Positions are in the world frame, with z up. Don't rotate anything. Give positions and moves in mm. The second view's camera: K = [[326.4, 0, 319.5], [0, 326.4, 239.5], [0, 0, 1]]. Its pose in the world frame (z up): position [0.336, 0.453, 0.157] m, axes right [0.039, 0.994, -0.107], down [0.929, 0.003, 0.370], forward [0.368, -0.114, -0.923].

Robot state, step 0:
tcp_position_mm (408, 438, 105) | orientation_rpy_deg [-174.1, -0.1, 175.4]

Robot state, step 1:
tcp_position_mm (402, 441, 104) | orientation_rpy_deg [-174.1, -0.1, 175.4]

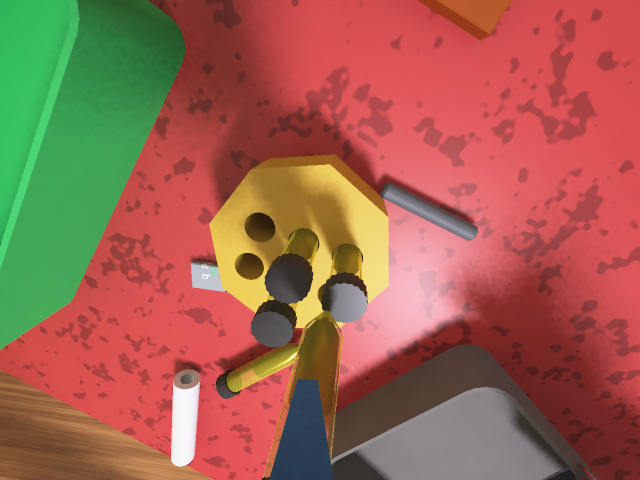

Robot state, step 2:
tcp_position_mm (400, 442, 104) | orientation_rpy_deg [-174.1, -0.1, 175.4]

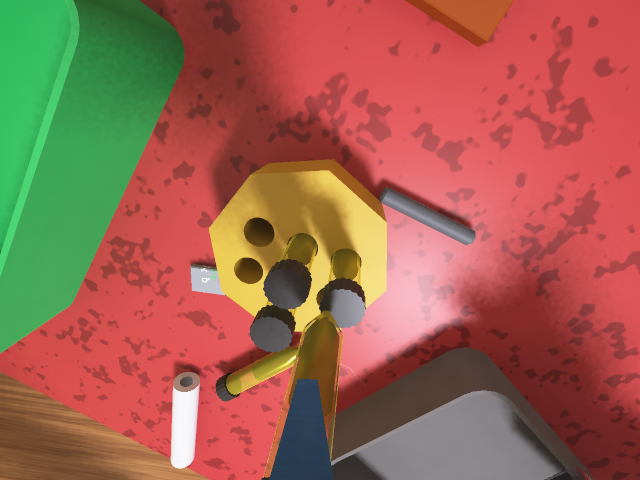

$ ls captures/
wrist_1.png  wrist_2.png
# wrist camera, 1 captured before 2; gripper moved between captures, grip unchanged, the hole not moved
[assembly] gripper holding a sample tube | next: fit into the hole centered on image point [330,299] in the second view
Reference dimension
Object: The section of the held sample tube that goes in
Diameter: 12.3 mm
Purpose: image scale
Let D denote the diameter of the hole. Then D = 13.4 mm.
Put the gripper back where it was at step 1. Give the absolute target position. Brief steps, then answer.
Now at (400, 442, 104)
Move by (2, -1, 0)
x: 400 + 2 = 402
y: 442 - 1 = 441
z: 104 + 0 = 104
Answer: (402, 441, 104)
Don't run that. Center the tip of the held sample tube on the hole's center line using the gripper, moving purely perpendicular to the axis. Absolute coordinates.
(417, 440, 104)
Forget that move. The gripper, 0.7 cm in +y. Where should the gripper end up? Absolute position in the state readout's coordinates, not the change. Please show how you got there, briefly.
Now at (400, 442, 104)
Move by (0, 7, 0)
x: 400 + 0 = 400
y: 442 + 7 = 449
z: 104 + 0 = 104
Answer: (400, 449, 104)
